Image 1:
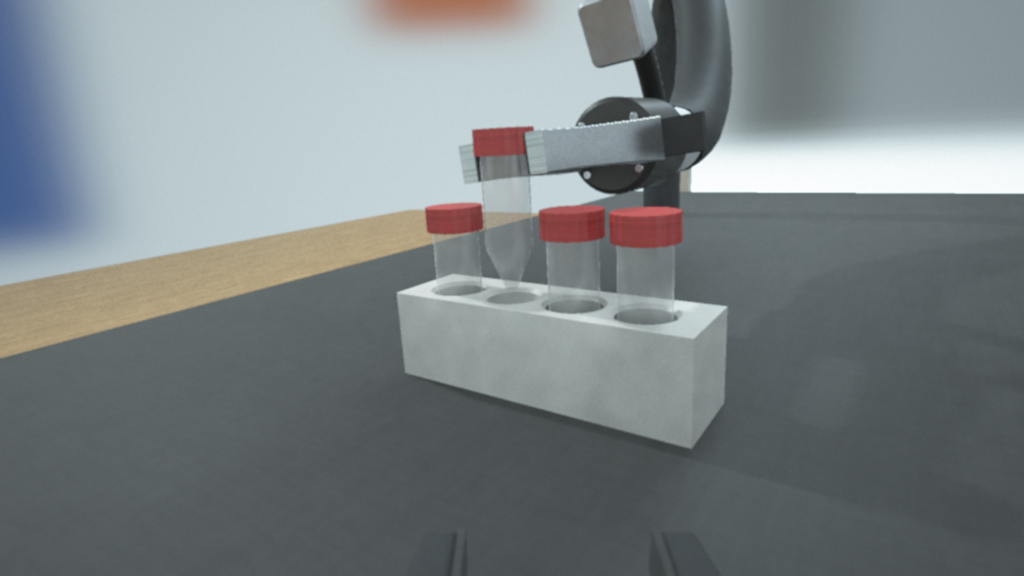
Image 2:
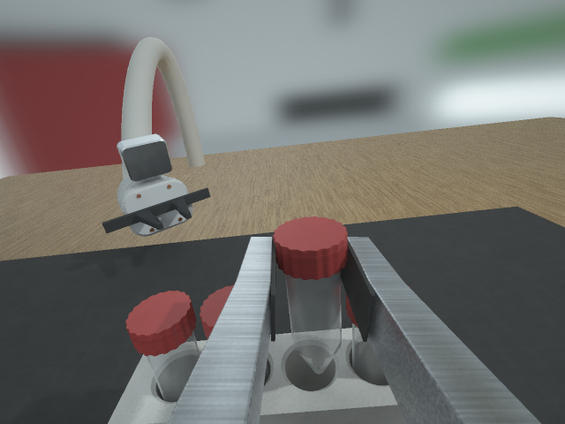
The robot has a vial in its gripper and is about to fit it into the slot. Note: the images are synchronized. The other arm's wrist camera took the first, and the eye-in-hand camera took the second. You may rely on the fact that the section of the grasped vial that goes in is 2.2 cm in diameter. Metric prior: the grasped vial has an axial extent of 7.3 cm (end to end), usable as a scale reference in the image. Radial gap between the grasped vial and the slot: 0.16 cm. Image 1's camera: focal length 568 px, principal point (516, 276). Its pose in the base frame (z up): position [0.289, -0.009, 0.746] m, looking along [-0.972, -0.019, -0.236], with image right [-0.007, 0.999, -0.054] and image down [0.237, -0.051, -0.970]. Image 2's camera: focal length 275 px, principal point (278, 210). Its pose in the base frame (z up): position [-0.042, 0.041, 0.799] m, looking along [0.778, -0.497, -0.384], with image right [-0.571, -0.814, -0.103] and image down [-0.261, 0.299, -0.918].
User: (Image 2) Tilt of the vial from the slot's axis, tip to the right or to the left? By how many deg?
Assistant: 0 degrees
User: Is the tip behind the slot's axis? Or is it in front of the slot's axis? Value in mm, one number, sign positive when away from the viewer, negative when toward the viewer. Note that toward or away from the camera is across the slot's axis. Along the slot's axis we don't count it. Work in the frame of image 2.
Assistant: -4
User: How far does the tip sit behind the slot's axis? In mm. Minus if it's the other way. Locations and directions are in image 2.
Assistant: -4
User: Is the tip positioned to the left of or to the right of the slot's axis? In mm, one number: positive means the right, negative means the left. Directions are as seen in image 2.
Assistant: 4
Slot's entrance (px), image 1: (513, 295)
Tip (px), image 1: (511, 287)
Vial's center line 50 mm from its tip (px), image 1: (505, 181)
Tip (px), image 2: (318, 368)
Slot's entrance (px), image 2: (309, 363)
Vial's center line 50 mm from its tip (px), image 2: (313, 282)
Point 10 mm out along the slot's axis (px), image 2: (308, 348)
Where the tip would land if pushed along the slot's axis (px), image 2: (319, 371)
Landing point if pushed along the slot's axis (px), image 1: (512, 292)
